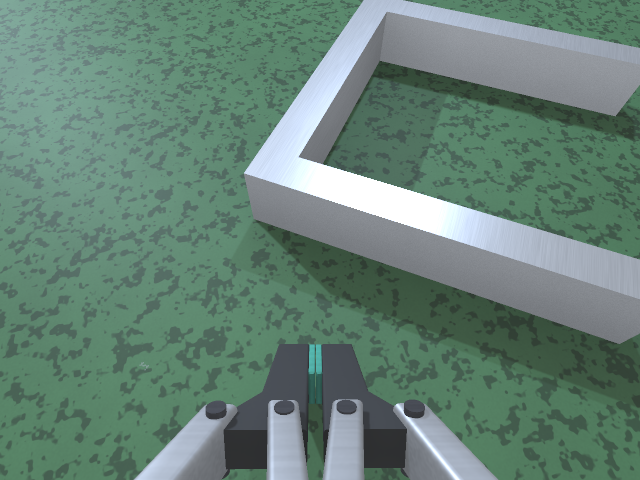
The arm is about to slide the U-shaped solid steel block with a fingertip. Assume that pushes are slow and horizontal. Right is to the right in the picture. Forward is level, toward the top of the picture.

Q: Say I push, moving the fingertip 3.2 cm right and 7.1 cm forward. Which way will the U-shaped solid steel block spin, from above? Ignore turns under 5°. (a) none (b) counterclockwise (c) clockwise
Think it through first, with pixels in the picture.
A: The push goes from (315, 358) to (394, 187).
In the picture, it goes mostly up.
The center of mass is at (425, 118). Projected to the push's height, it's at (423, 127).
The push's line passes through the center of mass.
Pushing up, through the center of mass, slides it with almost no turn.
Answer: a

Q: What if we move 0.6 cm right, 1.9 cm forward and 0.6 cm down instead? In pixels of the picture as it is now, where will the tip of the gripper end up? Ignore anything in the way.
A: (332, 309)

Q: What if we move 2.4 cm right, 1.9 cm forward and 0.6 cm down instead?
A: (385, 309)

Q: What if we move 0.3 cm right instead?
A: (325, 358)
